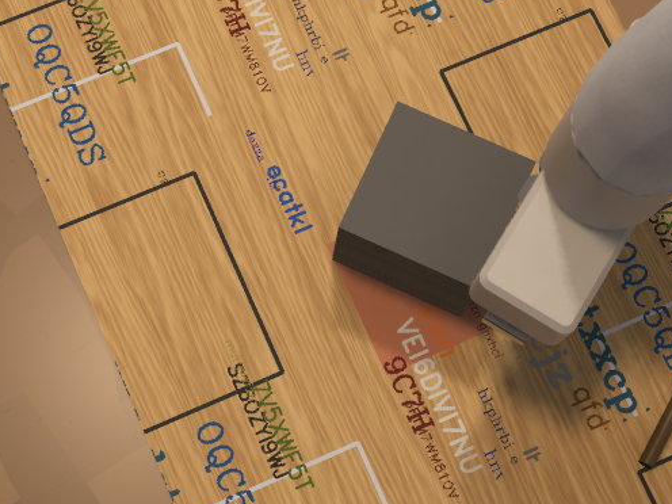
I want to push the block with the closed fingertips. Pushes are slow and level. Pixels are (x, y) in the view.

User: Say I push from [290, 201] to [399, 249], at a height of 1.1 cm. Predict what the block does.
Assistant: It slides, and turns counterclockwise by about 25° (seen from above).
